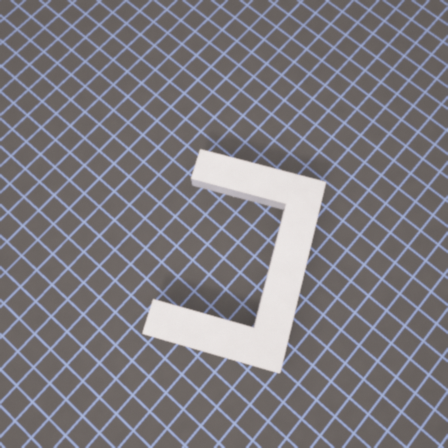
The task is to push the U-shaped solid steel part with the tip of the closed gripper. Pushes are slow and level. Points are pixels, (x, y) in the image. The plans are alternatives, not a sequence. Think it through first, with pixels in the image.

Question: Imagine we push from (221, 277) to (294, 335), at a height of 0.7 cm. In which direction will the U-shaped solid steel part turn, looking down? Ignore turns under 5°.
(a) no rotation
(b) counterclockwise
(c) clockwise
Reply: Center of mass: (253, 261)
Looking along the push, its line passes 2.5 cm right of the center of mass.
Pushing on the right turns it counterclockwise.
Answer: b

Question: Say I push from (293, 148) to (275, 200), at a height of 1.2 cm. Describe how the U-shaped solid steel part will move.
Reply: Center of mass: (253, 261)
Looking along the push, its line passes 0.1 cm left of the center of mass.
That leaves almost no lever to turn it.
Answer: It slides along with almost no turn.

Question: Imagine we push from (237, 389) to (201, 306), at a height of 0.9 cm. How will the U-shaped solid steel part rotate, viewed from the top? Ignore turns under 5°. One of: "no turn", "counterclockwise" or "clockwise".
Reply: Center of mass: (253, 261)
Looking along the push, its line passes 5.0 cm left of the center of mass.
Pushing on the left turns it clockwise.
Answer: clockwise

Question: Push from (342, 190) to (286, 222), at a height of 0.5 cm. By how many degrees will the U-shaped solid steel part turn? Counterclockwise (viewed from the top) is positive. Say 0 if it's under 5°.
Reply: Center of mass: (253, 261)
Looking along the push, its line passes 1.3 cm right of the center of mass.
Pushing on the right turns it counterclockwise.
Answer: 14

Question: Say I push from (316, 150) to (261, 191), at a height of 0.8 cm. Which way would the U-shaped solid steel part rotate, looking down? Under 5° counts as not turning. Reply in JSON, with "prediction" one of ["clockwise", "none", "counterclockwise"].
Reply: Center of mass: (253, 261)
Looking along the push, its line passes 4.1 cm right of the center of mass.
Pushing on the right turns it counterclockwise.
Answer: {"prediction": "counterclockwise"}

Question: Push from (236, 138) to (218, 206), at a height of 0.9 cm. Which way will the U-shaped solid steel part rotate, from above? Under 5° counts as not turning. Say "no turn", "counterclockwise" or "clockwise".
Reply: Center of mass: (253, 261)
Looking along the push, its line passes 3.7 cm right of the center of mass.
Pushing on the right turns it counterclockwise.
Answer: counterclockwise

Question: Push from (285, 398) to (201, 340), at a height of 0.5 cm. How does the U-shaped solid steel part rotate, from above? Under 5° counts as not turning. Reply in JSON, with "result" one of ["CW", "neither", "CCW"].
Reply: Center of mass: (253, 261)
Looking along the push, its line passes 7.1 cm left of the center of mass.
Pushing on the left turns it clockwise.
Answer: {"result": "CW"}

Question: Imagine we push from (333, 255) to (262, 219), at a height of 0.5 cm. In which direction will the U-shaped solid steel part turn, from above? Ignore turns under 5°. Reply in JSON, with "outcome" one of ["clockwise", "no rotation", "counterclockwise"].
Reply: Center of mass: (253, 261)
Looking along the push, its line passes 3.4 cm right of the center of mass.
Pushing on the right turns it counterclockwise.
Answer: {"outcome": "counterclockwise"}
